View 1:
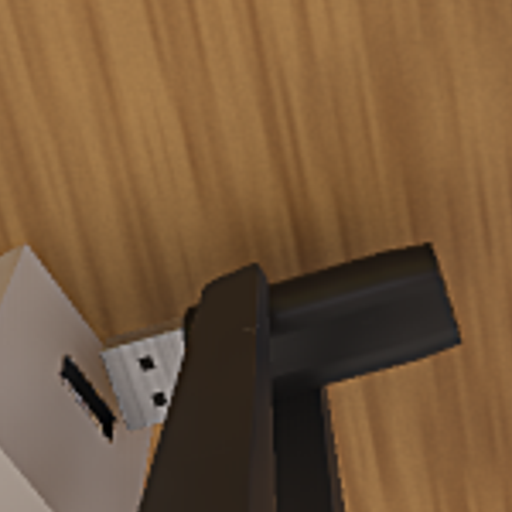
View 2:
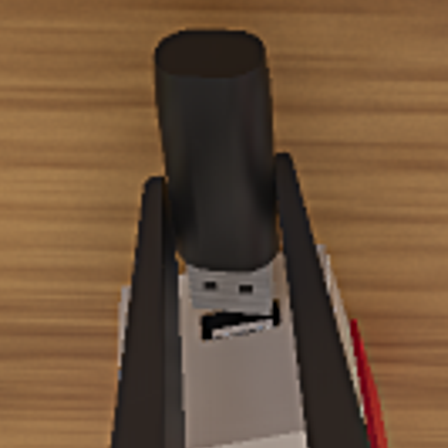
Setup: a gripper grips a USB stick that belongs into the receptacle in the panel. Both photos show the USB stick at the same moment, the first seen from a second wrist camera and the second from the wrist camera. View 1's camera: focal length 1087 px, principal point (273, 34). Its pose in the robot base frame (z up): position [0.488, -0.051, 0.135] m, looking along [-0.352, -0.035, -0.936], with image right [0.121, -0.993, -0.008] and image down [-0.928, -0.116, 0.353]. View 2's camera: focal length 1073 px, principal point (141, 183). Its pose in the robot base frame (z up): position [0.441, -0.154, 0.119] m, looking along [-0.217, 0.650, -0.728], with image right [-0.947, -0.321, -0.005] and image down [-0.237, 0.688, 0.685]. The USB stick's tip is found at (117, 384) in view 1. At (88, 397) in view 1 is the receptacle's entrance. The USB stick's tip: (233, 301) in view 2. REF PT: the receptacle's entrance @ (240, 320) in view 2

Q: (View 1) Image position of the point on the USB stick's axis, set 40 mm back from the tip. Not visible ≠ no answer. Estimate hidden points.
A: (399, 305)
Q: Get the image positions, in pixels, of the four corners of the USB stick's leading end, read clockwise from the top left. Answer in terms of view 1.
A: (106, 337), (135, 416), (128, 432), (98, 351)
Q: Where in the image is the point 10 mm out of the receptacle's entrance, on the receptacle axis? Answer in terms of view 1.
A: (150, 368)
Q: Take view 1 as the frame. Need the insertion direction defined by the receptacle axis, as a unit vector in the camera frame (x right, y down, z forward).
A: [-0.87, 0.47, 0.18]
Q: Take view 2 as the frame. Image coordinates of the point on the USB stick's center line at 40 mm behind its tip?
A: (213, 94)
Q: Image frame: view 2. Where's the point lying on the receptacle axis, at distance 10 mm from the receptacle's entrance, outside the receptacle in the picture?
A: (223, 278)
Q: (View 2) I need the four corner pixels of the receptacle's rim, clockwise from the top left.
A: (200, 315), (278, 300), (280, 324), (202, 340)
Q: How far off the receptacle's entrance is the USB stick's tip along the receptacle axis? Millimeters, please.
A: 5 mm
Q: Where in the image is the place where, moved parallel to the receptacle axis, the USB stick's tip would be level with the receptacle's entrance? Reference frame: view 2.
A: (240, 319)
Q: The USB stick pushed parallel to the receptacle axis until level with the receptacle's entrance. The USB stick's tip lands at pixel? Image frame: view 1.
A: (89, 398)
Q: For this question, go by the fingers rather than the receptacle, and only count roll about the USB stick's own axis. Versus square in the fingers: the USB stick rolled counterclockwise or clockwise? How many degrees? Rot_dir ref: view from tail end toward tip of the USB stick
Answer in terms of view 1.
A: clockwise, 13 degrees
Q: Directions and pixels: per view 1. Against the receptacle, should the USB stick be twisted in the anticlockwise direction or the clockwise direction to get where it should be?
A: anticlockwise
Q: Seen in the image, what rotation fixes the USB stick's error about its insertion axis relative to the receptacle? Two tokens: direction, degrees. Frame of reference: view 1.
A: anticlockwise 13
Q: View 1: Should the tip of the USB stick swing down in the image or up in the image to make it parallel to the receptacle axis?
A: down
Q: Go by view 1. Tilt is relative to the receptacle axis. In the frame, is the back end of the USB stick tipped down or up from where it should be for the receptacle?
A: down
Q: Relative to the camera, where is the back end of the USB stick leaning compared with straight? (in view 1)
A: Away from the camera
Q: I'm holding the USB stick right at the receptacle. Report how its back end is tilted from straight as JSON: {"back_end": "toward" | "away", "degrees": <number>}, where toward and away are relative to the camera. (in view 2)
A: {"back_end": "toward", "degrees": 3}
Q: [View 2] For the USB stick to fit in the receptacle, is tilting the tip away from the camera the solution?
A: No
